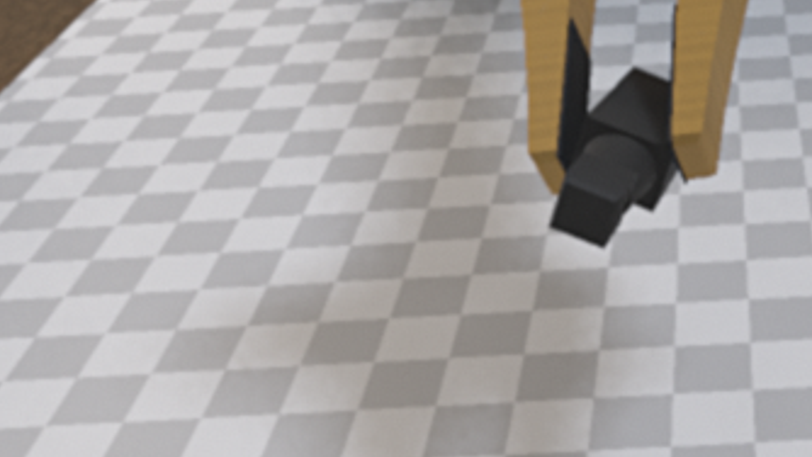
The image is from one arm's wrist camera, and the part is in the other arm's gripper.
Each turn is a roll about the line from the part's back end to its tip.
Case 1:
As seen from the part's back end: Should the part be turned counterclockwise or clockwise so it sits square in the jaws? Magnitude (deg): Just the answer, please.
Clockwise, 29°
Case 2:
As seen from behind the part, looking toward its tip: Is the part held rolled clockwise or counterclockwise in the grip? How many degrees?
Counterclockwise, 29°
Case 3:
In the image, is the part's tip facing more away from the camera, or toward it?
Toward
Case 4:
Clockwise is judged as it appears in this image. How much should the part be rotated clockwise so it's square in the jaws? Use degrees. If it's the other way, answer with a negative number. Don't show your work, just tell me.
-29
